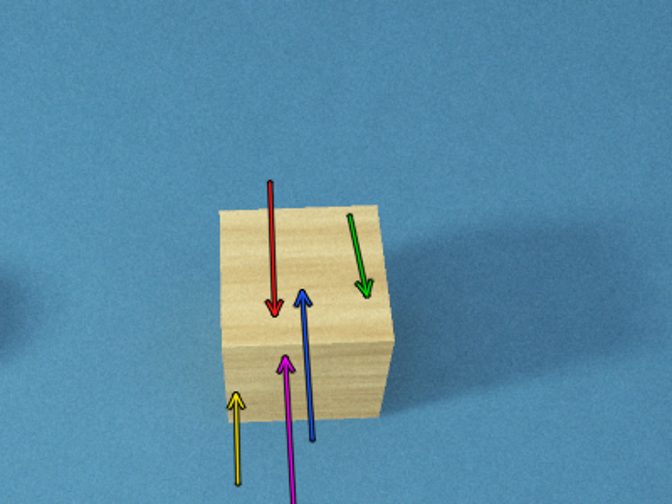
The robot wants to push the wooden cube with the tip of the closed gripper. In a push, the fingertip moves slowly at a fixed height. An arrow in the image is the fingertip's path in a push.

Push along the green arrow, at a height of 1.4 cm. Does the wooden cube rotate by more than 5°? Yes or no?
Yes
